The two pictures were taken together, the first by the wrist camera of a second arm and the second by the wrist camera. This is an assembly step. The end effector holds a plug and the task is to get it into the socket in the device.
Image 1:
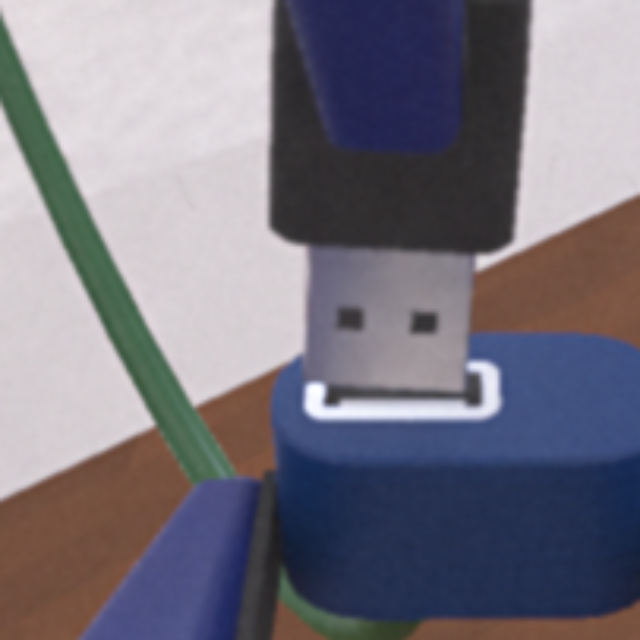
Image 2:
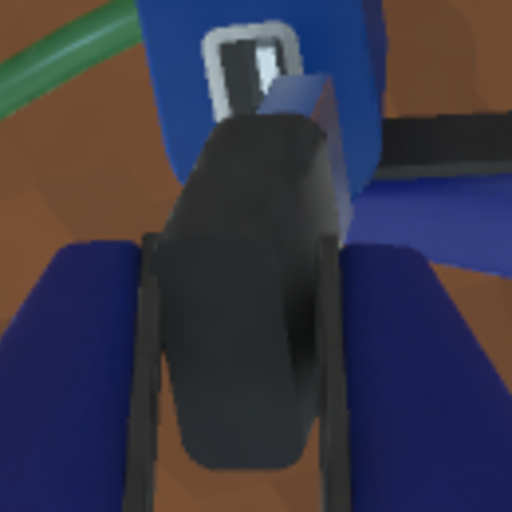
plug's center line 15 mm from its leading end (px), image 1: (394,188)
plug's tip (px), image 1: (384,374)
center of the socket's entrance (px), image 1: (403,390)
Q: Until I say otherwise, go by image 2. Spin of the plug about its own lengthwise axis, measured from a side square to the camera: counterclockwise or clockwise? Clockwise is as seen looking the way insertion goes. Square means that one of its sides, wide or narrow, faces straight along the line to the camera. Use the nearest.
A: counterclockwise
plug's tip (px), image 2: (313,147)
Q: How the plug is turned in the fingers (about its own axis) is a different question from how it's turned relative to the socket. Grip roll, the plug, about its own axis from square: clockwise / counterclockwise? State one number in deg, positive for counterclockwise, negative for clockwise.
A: 9
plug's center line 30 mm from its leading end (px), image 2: (227,355)
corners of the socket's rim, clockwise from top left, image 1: (324,372), (483,371), (483,408), (321,409)
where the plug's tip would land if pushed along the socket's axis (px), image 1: (386,422)
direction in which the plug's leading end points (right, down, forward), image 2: [0.22, -0.42, 0.88]
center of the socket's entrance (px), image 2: (261,111)
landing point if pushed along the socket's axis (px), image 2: (316,118)
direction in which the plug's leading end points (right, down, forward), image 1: [-0.06, 0.86, 0.50]
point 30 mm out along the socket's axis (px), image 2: (227,332)
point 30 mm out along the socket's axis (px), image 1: (391,33)
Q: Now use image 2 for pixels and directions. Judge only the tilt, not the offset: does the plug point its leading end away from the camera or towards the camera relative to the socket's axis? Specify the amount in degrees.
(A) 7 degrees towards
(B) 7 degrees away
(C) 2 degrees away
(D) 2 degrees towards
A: C
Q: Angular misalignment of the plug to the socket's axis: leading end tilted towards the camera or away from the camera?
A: away
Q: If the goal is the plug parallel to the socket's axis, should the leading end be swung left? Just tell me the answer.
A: yes
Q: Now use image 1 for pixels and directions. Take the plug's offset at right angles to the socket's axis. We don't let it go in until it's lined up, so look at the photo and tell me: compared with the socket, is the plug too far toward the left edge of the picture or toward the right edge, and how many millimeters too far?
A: Toward the left edge, 1 mm
